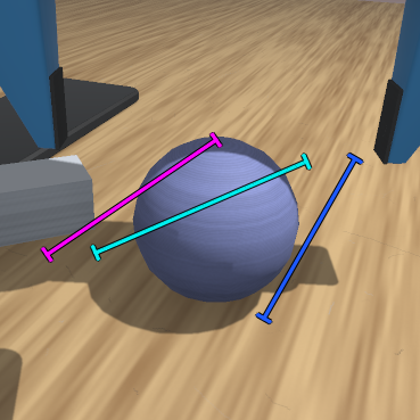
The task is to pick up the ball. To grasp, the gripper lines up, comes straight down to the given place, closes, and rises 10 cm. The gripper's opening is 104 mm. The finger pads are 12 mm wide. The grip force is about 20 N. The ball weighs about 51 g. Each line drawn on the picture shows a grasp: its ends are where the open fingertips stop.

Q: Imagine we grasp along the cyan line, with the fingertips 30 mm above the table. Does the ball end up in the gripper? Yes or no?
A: Yes
